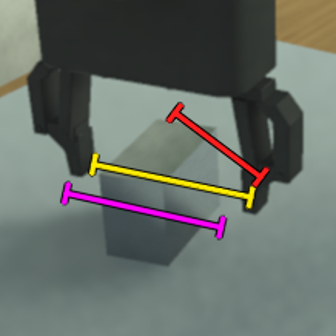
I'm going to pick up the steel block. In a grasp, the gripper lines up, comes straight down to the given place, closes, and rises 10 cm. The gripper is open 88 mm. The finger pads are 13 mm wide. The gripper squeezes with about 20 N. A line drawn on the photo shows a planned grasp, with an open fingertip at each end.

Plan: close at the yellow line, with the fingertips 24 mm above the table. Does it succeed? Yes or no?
Yes
